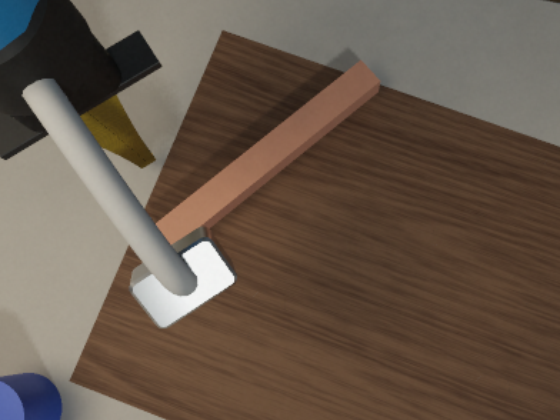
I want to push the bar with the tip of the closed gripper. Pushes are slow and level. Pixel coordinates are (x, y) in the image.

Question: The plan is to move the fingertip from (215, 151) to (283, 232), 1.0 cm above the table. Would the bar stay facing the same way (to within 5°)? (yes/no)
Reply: no
